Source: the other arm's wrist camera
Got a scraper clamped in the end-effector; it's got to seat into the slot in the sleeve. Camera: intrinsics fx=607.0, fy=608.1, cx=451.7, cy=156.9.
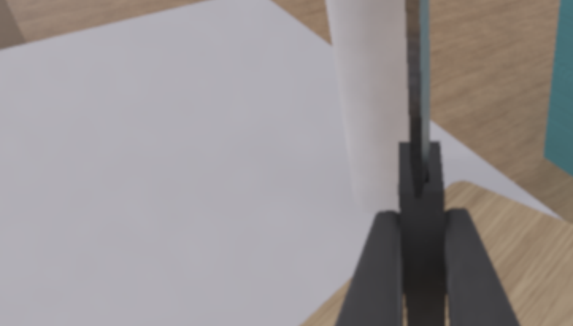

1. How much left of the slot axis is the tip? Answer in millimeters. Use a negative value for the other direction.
0.0
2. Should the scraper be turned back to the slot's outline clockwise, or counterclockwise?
counterclockwise
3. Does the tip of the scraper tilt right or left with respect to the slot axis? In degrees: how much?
left, 1 deg
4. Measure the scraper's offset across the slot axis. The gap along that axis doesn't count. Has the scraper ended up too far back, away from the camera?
No
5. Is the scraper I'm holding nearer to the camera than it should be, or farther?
It's nearer than it should be.
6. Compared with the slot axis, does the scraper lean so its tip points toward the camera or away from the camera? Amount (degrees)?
toward, 1 deg
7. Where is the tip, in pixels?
(421, 184)
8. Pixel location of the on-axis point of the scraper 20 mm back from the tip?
(419, 81)
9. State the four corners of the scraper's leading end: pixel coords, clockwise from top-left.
(421, 170), (427, 171), (420, 199), (414, 198)
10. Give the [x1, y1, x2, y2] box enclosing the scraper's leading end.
[414, 170, 427, 199]
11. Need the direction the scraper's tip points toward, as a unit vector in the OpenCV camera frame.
[-0.01, 0.84, 0.55]
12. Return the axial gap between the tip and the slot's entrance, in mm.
0.6 mm
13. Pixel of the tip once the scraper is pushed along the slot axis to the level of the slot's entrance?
(421, 187)
